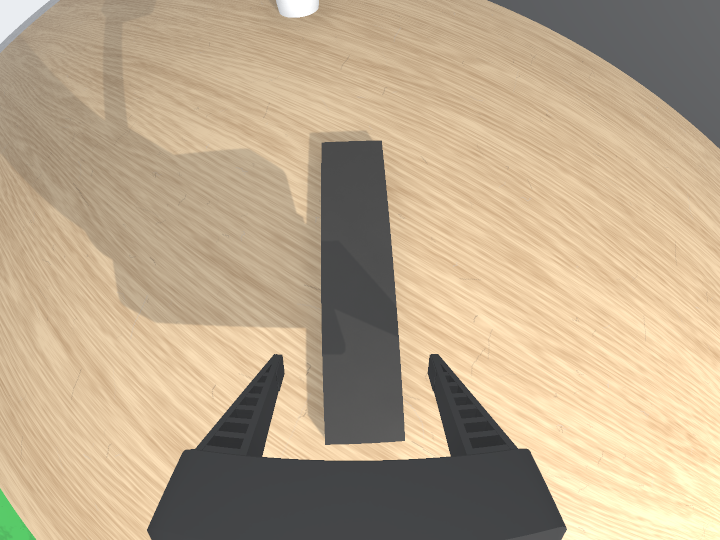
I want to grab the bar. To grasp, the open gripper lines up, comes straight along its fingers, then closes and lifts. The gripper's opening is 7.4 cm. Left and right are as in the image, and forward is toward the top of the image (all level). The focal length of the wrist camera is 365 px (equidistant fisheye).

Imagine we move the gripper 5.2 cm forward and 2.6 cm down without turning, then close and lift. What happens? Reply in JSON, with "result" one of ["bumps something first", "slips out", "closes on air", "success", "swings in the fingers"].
{"result": "success"}

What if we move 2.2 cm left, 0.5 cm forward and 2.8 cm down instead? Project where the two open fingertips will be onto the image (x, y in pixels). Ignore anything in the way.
(256, 358) and (381, 360)

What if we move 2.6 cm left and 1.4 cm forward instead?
(236, 335) and (376, 337)

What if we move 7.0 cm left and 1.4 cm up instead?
(150, 352) and (285, 360)
